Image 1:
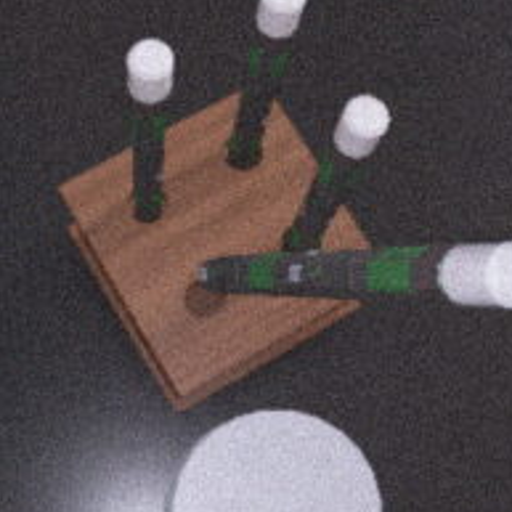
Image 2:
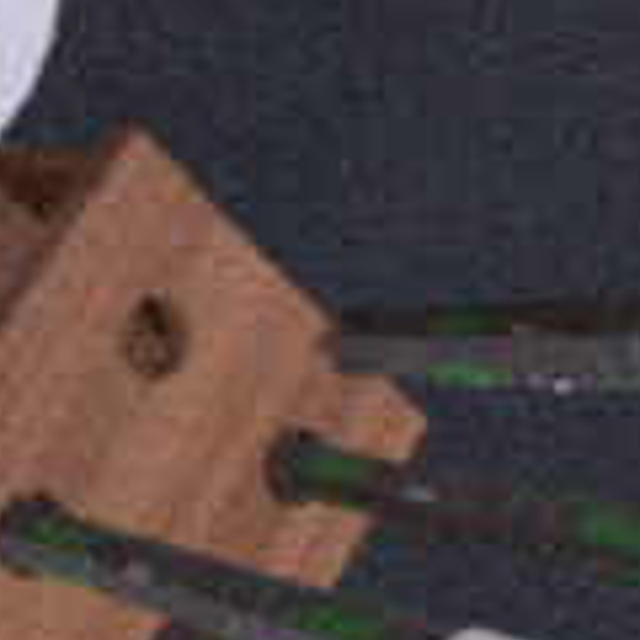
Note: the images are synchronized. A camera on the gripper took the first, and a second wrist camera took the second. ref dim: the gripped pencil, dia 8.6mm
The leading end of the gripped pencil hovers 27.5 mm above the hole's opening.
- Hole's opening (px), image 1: (204, 298)
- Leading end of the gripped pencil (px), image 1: (192, 274)
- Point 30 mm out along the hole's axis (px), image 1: (211, 270)
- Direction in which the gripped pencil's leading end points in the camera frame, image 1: [-0.38, 0.00, 0.92]
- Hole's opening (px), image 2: (155, 338)
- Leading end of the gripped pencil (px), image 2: (315, 343)
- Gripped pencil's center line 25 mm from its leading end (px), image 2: (390, 343)
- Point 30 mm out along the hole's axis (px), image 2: (303, 364)
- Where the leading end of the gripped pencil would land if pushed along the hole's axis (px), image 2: (180, 321)
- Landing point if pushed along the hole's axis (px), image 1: (188, 299)

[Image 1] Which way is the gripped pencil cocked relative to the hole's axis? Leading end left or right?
Left

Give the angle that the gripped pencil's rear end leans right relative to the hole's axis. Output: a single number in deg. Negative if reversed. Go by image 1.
17

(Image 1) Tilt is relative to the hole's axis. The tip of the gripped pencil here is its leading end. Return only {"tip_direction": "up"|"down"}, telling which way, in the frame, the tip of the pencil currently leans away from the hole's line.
{"tip_direction": "up"}

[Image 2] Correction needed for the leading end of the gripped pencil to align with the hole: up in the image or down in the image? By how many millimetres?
3 mm down
